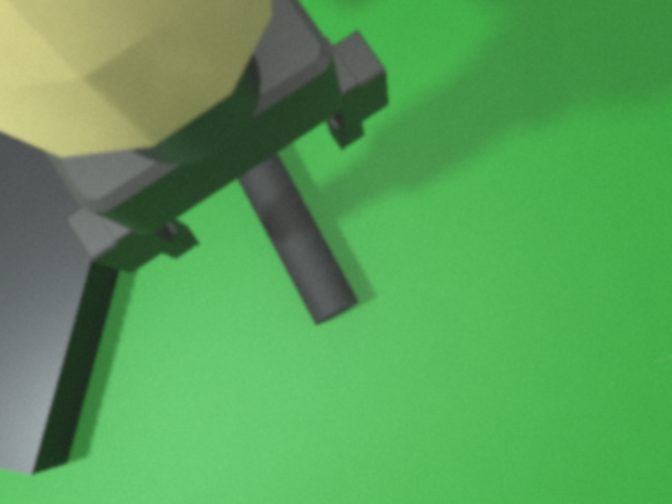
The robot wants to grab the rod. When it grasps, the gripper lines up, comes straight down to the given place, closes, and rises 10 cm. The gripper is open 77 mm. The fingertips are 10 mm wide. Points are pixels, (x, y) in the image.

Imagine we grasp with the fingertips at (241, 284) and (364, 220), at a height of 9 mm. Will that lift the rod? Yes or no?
Yes
